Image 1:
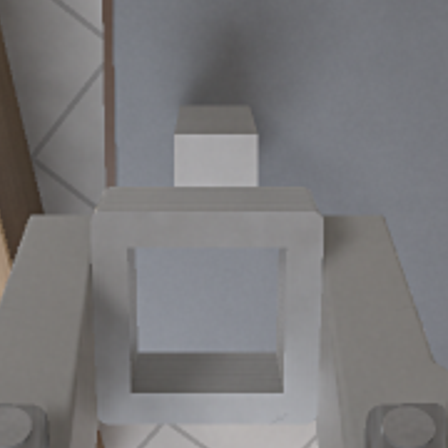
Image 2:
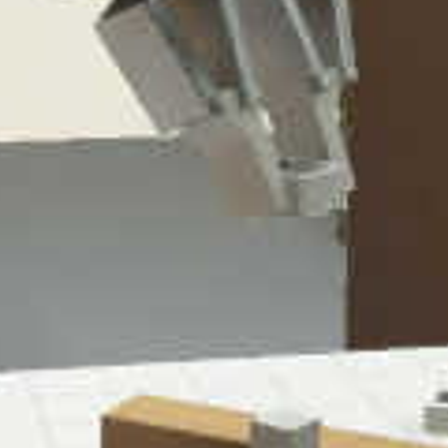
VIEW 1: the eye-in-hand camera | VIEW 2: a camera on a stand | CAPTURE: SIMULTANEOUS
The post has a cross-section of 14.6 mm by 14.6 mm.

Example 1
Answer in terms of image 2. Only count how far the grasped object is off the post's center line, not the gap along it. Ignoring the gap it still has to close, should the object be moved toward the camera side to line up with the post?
Yes
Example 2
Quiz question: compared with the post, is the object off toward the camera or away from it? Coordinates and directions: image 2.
Away from it
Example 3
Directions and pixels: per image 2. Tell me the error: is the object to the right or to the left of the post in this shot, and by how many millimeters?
To the right, 0.9 millimeters
